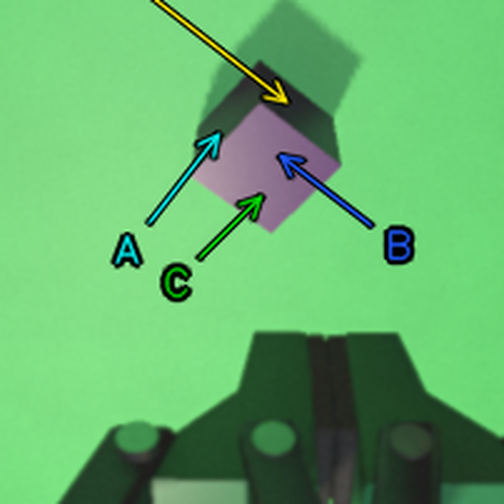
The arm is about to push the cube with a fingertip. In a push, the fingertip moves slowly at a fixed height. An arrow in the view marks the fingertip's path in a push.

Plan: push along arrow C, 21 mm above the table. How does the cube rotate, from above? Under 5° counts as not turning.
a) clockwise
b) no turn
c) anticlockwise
c
